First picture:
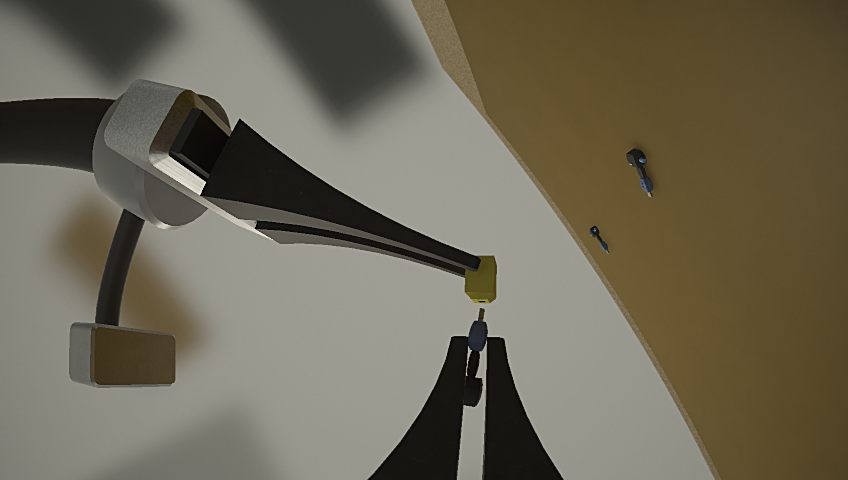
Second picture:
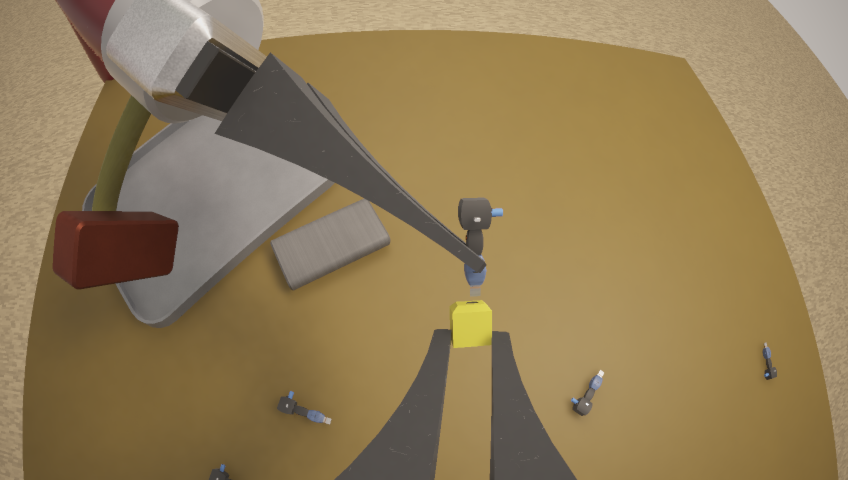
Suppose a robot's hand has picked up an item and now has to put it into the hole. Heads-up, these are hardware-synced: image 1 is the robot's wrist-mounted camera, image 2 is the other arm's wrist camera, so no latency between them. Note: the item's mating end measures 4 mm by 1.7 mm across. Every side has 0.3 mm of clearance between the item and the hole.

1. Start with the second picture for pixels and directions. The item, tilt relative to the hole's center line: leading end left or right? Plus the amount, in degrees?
1.0 degrees left
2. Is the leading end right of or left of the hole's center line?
right
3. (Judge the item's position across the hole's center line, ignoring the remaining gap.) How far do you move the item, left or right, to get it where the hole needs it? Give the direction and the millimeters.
1.1 mm left
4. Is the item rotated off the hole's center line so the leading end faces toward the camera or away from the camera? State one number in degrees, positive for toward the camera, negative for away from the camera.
-6.8
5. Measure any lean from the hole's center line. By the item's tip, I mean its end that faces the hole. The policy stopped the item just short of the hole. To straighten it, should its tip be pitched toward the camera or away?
Its tip should be pitched toward the camera.
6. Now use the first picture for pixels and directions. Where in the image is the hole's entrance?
(482, 301)
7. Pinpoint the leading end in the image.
(482, 308)
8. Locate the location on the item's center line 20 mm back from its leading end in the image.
(474, 360)
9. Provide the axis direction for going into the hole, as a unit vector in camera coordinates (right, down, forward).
[0.06, -0.96, 0.29]
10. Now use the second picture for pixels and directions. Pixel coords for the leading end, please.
(474, 295)
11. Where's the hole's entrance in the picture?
(472, 302)
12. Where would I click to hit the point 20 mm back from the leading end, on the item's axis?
(474, 245)
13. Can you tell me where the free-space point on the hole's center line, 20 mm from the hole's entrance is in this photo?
(471, 251)
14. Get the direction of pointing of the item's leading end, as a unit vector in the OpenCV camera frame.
[0.04, 0.98, 0.22]
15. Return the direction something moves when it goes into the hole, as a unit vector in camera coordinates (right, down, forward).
[0.04, 0.99, 0.10]
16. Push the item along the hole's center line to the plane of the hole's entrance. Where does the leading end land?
(475, 302)
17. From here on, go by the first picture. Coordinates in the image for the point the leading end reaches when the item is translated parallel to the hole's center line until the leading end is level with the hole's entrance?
(482, 302)
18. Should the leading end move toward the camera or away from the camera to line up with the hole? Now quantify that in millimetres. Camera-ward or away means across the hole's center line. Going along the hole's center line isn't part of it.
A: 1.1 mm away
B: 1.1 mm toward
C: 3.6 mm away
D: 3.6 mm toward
B
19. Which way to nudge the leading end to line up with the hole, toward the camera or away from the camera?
toward
